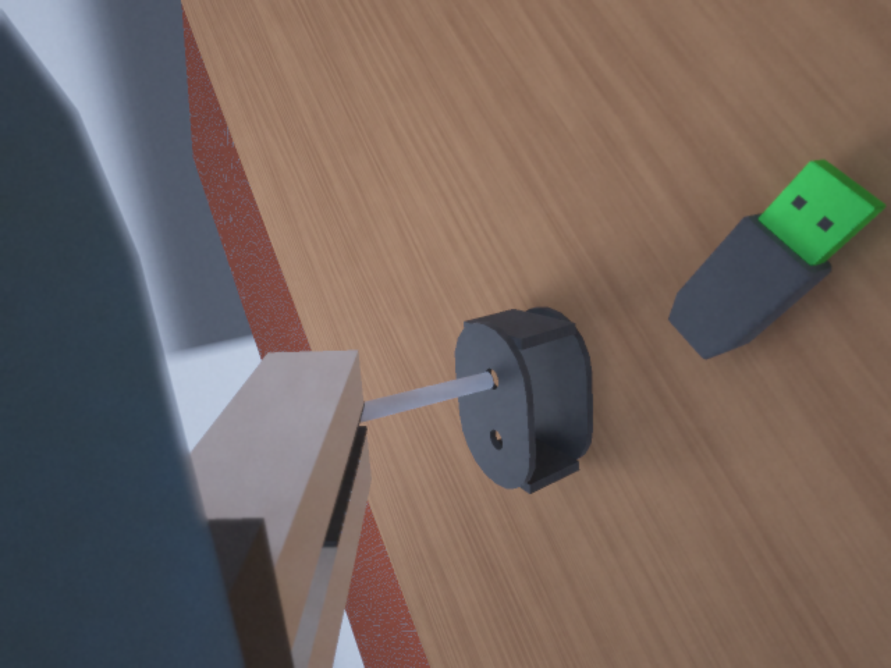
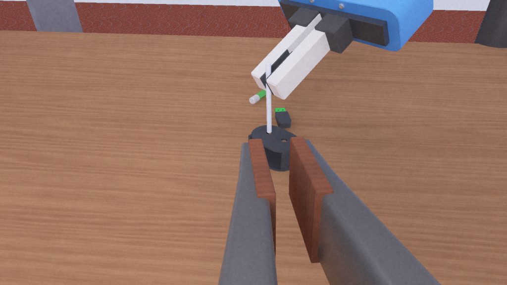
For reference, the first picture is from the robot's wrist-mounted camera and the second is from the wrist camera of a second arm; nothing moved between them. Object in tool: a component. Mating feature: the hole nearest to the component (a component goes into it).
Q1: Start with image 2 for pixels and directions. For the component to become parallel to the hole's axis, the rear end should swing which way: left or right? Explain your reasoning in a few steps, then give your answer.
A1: Leading end at [269, 132]
50 mm back along its center line: [268, 82]
If it were straight, that would be at [271, 84]
The difference has a component of 2.6 px left
At about 1.14 px/mm, that's 2.6 / 1.14 = 2.3 mm
Its rear end leans asin(2.3 / 50) = 3° that way, so its leading end points right
Answer: Right
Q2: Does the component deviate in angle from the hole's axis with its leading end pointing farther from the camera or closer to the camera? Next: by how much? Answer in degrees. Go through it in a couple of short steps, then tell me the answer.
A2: Leading end at [269, 132]
50 mm back along its center line: [268, 82]
If it were straight, that would be at [271, 84]
The difference has a component of 1.2 px farther from the camera
At about 0.46 px/mm, that's 1.2 / 0.46 = 2.6 mm
Its rear end leans asin(2.6 / 50) = 3° that way, so its leading end points closer to the camera
Answer: Closer, 3°
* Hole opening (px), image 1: [491, 379]
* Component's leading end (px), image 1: [490, 379]
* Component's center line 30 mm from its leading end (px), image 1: [392, 404]
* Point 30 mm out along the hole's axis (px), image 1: [393, 411]
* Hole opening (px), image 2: [269, 132]
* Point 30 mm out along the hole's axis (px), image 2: [270, 104]
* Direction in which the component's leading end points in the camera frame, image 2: [0.04, 0.86, 0.51]
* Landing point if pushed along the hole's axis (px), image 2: [269, 132]
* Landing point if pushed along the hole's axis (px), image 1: [491, 379]
